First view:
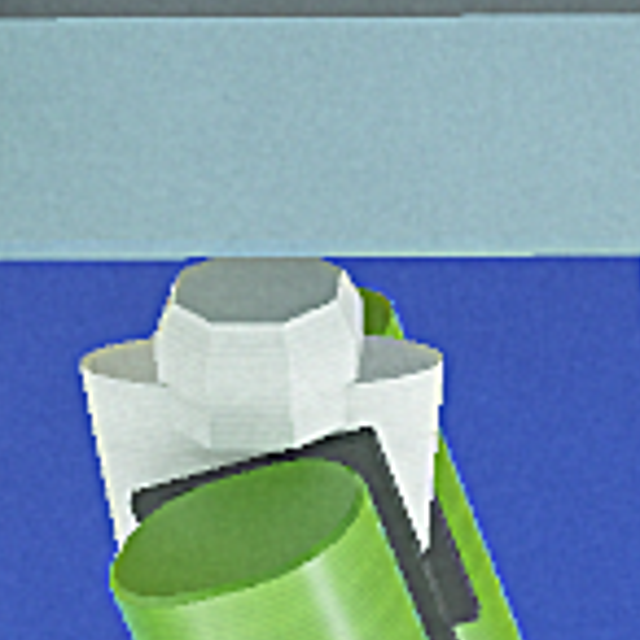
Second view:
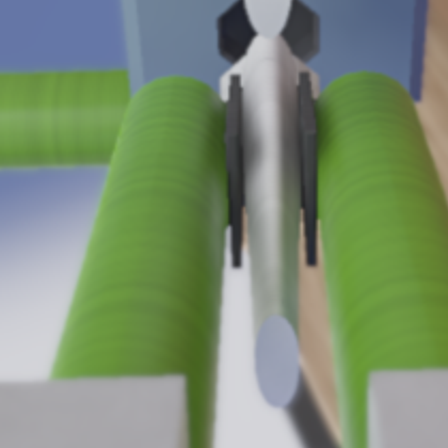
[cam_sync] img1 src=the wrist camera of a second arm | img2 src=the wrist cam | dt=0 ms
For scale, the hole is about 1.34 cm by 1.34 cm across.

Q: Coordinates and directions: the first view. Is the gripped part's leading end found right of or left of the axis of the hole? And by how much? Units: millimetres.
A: 0.0 mm
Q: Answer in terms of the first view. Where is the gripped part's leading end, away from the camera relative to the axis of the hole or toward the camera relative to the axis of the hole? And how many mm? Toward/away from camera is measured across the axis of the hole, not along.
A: 0.0 mm
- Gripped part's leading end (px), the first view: (257, 285)
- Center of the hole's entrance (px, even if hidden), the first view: (248, 126)
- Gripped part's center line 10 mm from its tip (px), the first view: (265, 416)
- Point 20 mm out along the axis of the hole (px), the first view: (264, 396)
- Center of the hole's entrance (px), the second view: (268, 35)
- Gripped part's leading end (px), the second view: (269, 82)
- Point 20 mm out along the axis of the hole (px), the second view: (270, 119)
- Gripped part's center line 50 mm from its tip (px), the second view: (276, 358)
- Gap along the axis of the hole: 11.6 mm
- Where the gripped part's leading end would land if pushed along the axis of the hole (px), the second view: (268, 35)
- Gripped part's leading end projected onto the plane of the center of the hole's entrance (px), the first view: (248, 126)
